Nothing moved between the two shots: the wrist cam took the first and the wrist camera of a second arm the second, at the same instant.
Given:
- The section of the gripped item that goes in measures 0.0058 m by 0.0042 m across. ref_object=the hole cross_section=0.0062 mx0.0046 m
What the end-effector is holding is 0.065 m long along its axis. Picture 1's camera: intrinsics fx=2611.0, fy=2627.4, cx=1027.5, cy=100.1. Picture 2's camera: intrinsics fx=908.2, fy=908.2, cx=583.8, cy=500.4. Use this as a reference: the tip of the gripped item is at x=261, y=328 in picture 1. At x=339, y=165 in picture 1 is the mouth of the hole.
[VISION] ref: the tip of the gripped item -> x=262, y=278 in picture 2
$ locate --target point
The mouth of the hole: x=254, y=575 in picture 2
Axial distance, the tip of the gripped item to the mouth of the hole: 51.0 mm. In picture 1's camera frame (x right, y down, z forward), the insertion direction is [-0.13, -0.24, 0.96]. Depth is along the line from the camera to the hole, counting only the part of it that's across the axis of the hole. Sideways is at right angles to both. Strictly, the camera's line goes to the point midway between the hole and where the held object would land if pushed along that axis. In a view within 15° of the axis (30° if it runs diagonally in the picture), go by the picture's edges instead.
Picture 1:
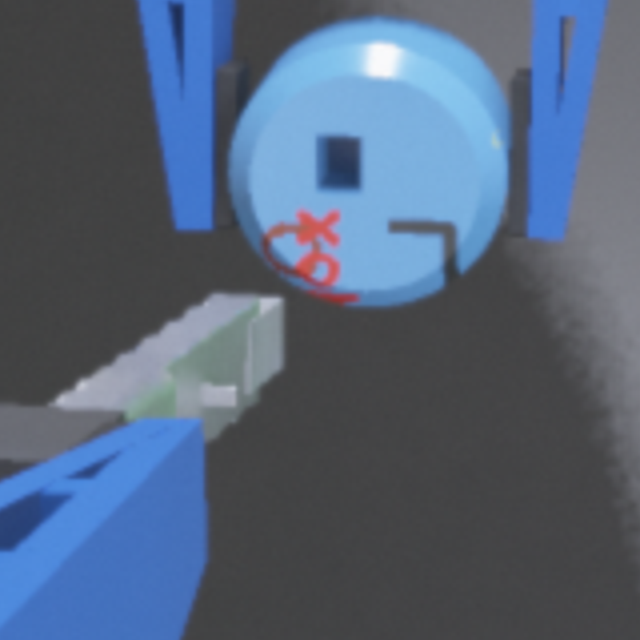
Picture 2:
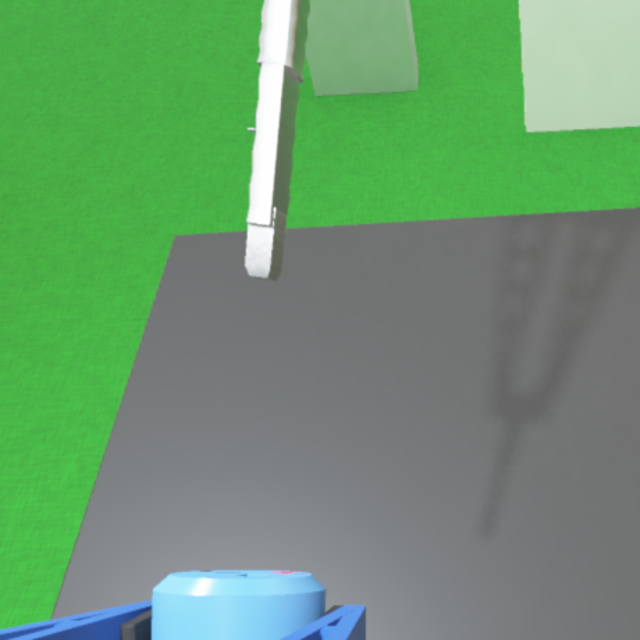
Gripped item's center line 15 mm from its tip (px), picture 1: x=210, y=367
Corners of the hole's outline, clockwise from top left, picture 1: x=315, y=134, x=362, y=136, x=362, y=195, x=315, y=193
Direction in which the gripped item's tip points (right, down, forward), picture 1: [-0.03, -0.11, 0.99]
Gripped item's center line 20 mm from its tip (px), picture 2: x=273, y=159
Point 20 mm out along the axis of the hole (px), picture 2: x=257, y=458
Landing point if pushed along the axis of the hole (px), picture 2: x=254, y=575
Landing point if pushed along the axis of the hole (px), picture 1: x=339, y=165
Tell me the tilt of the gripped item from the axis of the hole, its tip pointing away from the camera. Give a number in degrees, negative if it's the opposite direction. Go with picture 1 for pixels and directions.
4.1
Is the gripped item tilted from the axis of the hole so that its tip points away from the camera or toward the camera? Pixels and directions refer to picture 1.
Away
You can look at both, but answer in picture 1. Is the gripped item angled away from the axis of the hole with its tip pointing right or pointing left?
Right
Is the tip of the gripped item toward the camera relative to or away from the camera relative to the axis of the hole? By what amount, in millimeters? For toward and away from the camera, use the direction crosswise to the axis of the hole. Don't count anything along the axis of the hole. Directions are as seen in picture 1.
0.1 mm away
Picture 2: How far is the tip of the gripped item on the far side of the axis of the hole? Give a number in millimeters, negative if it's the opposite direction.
0.1
